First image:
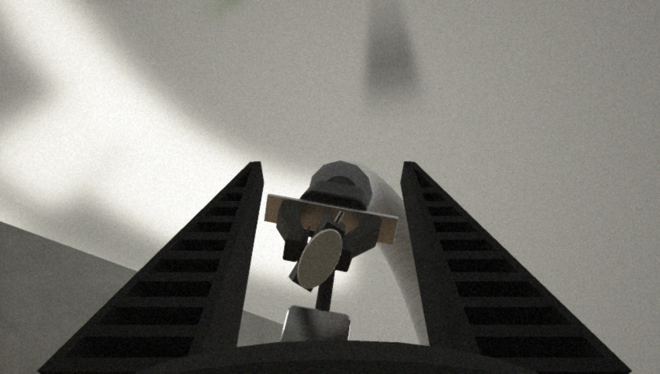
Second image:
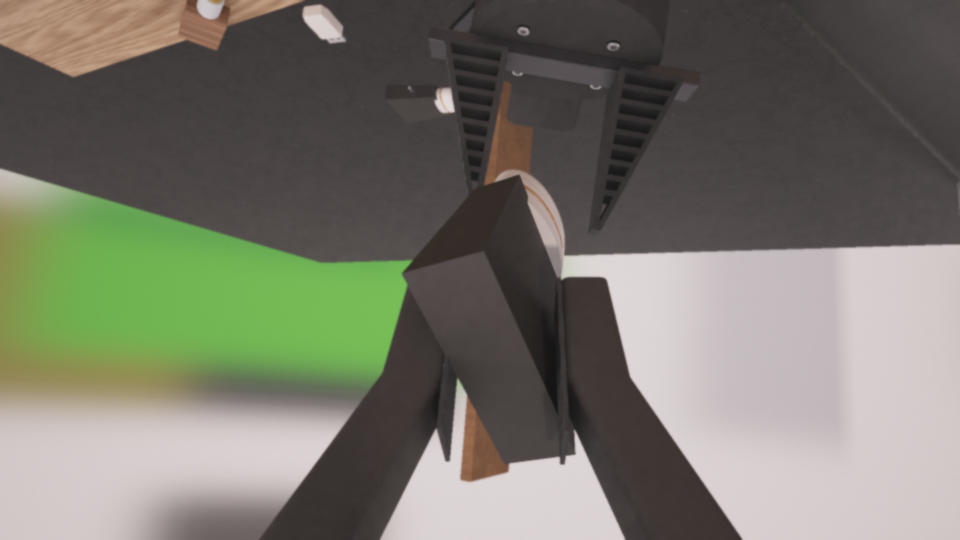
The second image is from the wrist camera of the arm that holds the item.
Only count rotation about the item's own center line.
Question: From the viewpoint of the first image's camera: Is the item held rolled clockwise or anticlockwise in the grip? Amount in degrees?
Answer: Clockwise, 20°
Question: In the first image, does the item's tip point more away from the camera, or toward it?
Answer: Toward
